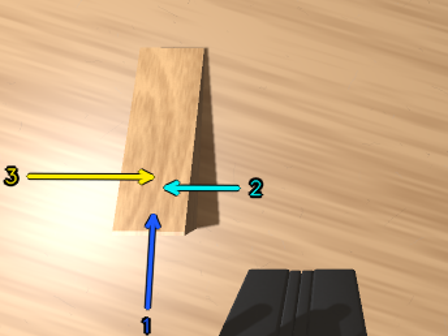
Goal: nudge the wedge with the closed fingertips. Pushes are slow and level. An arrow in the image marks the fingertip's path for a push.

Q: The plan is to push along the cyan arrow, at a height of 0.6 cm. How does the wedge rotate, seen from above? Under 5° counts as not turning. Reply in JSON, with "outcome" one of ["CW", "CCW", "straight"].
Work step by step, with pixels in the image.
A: The push goes from (237, 188) to (166, 187).
In the image, it goes mostly left.
The center of mass is at (162, 160).
The push's line passes below the center of mass.
Pushing left, below the center of mass, turns it clockwise.
Answer: {"outcome": "CW"}
